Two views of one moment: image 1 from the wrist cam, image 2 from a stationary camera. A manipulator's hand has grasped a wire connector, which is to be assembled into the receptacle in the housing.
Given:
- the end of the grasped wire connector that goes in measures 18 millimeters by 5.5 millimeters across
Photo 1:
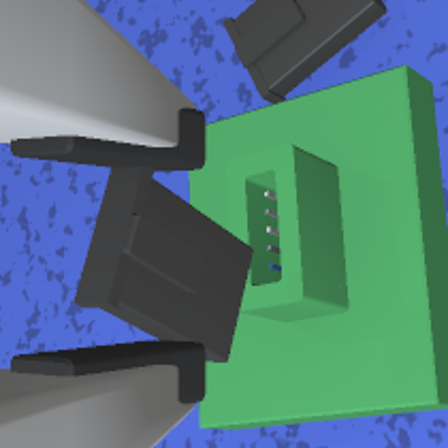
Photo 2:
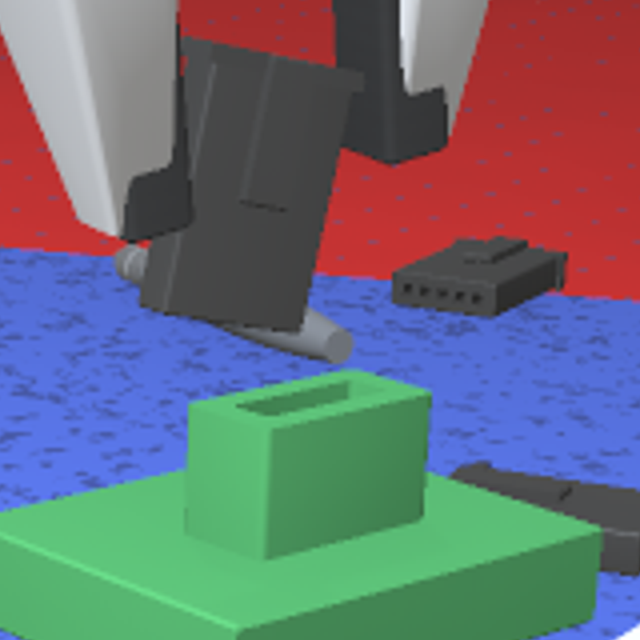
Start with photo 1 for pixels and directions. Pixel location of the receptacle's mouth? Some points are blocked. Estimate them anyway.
x=263, y=227

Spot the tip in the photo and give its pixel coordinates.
x=227, y=304

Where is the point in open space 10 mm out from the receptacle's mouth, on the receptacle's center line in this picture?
x=227, y=215

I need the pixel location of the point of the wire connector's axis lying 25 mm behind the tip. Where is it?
x=120, y=239

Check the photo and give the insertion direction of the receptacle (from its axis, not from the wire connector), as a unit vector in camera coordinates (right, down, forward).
[0.58, 0.16, 0.80]

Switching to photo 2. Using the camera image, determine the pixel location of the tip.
x=219, y=320

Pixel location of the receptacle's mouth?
x=311, y=398

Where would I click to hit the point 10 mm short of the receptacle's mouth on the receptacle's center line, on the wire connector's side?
x=316, y=306

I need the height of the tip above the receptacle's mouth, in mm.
10.3 mm

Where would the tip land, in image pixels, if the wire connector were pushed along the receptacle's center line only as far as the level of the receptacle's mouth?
x=215, y=417

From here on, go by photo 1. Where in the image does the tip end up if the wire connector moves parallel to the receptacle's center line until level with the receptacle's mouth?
x=265, y=313

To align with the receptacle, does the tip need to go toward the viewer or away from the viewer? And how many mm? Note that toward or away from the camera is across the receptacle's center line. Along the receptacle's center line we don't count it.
Away, 4.8 mm

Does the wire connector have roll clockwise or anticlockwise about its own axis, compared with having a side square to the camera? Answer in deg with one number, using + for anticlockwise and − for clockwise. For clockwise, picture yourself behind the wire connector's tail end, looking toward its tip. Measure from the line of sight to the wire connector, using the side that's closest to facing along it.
+24

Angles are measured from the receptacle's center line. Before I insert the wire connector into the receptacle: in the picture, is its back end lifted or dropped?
Lifted

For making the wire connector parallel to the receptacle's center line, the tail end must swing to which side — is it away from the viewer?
No

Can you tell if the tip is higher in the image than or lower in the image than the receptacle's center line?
Lower

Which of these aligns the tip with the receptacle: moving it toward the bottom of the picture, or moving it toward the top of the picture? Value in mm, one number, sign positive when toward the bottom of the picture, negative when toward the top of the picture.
-12.8

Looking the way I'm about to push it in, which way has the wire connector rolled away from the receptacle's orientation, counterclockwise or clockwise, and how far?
Clockwise, 10°.

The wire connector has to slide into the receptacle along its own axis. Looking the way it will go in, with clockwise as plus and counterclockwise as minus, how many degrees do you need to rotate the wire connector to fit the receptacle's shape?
-10°
